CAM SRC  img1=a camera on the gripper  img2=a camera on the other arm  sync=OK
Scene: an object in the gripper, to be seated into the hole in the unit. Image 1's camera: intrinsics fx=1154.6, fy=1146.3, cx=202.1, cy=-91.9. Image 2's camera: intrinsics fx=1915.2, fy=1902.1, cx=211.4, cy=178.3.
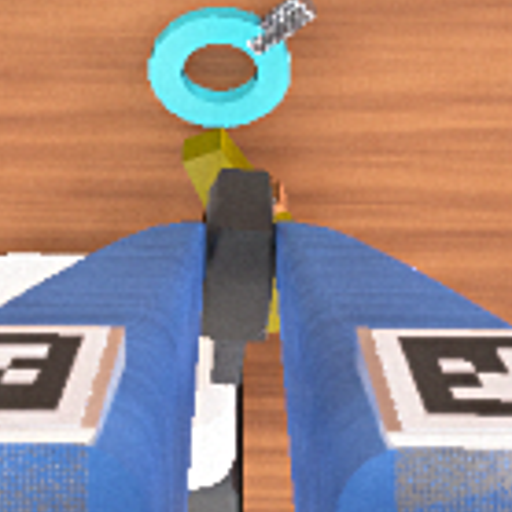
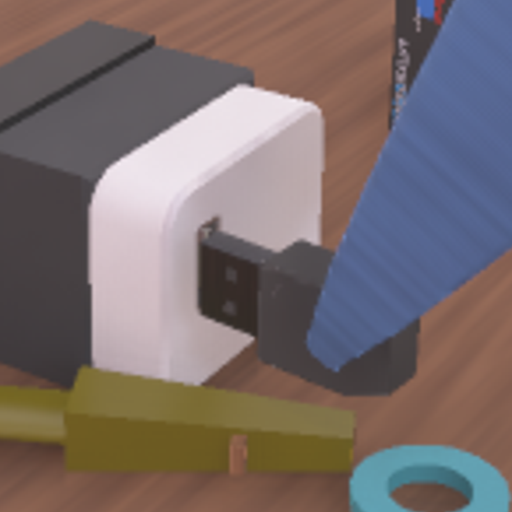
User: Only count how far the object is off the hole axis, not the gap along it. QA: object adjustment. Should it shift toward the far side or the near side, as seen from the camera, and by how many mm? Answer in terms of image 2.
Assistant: Far side, 11 mm
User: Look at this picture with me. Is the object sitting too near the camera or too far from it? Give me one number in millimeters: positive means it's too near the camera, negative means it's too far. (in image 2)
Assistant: +11 mm
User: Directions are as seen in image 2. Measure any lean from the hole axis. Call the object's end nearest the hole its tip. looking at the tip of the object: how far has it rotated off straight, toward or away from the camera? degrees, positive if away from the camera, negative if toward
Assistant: +4°
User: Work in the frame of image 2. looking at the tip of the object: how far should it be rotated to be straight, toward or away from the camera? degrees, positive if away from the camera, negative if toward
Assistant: -4°
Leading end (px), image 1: (225, 352)
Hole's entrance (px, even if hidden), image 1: (165, 352)
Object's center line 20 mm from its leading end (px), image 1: (237, 261)
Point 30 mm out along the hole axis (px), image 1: (158, 217)
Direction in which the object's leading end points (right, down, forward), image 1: [-0.07, 0.86, 0.50]
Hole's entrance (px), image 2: (207, 263)
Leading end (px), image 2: (207, 272)
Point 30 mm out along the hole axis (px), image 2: (389, 320)
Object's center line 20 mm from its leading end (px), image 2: (325, 317)
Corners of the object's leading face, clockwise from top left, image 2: (198, 240), (218, 229), (216, 303), (197, 315)
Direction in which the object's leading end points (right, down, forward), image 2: [-0.79, -0.28, 0.54]
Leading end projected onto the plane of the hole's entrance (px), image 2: (171, 260)
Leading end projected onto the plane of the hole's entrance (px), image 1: (226, 378)
